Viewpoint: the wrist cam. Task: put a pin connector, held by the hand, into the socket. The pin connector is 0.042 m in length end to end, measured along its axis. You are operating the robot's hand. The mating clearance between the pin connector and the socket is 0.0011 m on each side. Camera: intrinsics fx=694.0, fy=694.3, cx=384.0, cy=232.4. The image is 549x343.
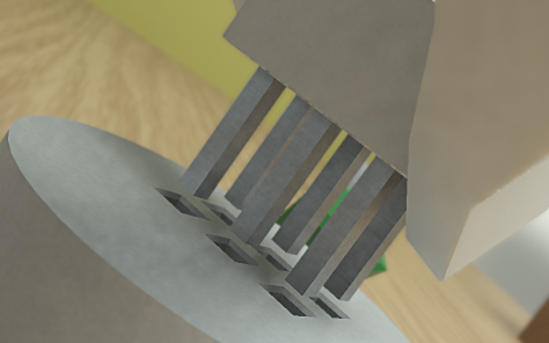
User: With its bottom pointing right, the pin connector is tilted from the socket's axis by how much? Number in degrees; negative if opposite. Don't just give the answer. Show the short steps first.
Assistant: Bottom at [265, 242]
30 mm back along its center line: [380, 82]
If it were straight, that would be at [379, 81]
The difference has a component of 2.1 px right
At about 6.77 px/mm, that's 2.1 / 6.77 = 0.3 mm
Its top leans asin(0.3 / 30) = 1° that way, so its bottom points left
Answer: -1
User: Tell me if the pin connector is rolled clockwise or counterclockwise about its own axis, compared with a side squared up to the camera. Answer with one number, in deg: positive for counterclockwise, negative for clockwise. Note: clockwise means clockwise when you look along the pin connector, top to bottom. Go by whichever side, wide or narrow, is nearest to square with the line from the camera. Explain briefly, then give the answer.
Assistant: Across its bottom, its midline runs from [208, 192] to [327, 298]
Square to the camera, that would run from [189, 190] to [338, 294]
So it's rolled about 29° clockwise
Answer: -29
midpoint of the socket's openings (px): [254, 254]
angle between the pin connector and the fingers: 66°
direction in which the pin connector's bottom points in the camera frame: [-0.59, 0.80, 0.11]
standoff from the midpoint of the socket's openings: 2.4 mm
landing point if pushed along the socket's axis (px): [256, 255]
